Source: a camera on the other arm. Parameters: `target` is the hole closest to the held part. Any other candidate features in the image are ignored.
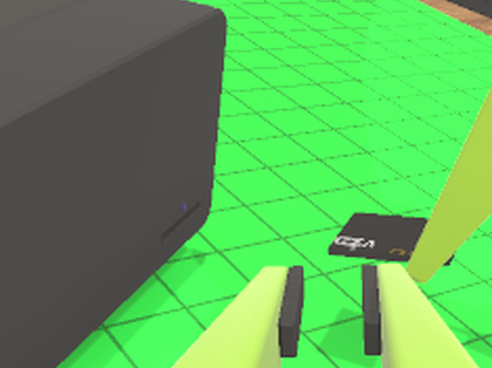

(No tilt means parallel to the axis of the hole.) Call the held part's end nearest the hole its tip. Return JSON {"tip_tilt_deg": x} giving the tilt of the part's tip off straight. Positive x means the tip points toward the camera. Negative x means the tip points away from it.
{"tip_tilt_deg": -6}

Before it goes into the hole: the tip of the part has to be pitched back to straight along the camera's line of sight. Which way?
Toward the lens

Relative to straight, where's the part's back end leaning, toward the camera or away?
It's leaning toward the camera.

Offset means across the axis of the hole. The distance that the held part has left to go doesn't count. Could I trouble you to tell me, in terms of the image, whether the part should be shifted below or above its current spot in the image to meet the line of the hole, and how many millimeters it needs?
Below, 9.2 mm

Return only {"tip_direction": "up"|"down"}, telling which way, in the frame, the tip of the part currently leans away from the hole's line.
{"tip_direction": "down"}

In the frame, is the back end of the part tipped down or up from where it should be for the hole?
up

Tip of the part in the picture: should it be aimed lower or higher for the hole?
higher
